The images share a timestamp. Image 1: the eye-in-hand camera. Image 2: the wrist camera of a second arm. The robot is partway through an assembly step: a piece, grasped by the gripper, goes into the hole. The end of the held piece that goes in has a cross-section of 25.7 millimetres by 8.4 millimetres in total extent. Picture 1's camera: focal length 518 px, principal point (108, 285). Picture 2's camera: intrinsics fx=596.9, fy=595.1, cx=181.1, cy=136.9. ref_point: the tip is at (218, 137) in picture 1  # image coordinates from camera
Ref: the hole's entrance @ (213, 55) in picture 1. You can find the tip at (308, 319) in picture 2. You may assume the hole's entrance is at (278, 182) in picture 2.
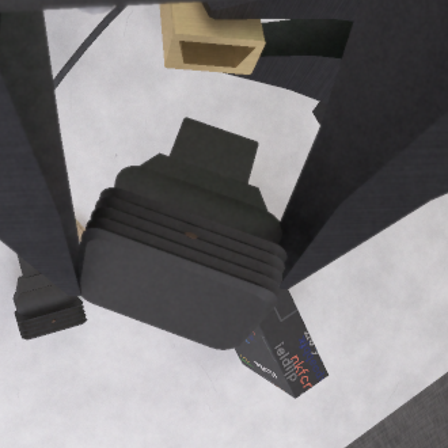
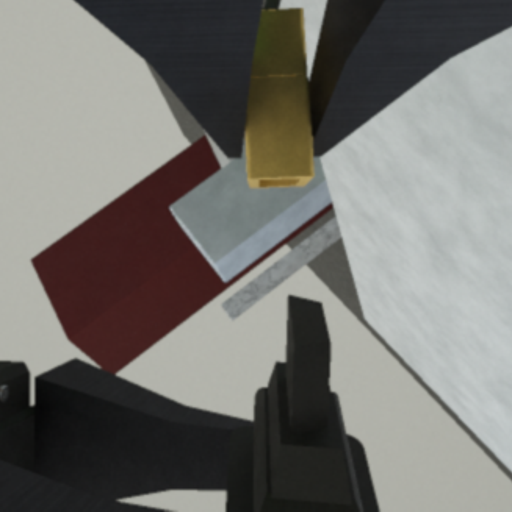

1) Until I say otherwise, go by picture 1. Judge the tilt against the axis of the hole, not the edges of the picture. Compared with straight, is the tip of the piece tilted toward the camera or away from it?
The tip is tilted 12° away from the camera.
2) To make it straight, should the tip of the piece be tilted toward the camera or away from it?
The tip should be tilted 12° toward the camera.
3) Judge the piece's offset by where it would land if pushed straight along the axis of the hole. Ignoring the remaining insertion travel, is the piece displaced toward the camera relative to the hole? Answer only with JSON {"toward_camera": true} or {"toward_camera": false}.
{"toward_camera": false}
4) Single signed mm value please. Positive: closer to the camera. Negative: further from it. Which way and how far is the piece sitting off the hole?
-4.7
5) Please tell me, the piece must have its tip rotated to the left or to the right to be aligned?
To the left.
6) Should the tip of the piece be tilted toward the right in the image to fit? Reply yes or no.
no
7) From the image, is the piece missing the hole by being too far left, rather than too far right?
Yes
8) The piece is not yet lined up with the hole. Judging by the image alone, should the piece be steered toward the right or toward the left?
Toward the right
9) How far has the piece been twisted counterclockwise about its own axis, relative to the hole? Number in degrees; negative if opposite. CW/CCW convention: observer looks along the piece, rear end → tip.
0
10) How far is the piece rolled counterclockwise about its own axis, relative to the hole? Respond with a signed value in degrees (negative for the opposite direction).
0
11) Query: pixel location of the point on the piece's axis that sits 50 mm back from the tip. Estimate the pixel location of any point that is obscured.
(179, 255)
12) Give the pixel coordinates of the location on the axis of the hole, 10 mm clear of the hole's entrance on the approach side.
(216, 76)
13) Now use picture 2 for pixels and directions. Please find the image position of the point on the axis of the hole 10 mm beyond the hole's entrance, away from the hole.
(280, 224)
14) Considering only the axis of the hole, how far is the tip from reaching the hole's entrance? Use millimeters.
32.3 mm
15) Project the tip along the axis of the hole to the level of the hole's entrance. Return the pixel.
(300, 182)
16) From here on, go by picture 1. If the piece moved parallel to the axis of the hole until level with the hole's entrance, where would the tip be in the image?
(208, 66)
